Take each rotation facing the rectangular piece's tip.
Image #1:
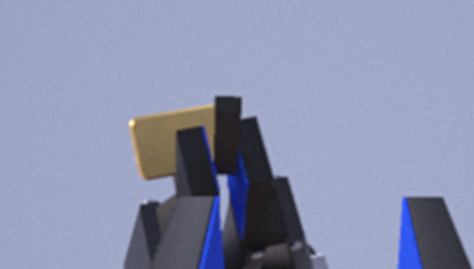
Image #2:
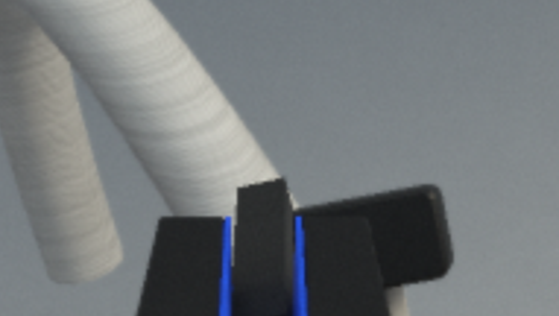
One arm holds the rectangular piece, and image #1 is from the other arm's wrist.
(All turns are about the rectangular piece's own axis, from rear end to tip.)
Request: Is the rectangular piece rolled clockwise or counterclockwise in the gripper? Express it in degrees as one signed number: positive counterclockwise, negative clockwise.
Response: -14

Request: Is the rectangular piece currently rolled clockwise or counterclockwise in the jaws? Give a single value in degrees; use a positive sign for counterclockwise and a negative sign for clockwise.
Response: -14
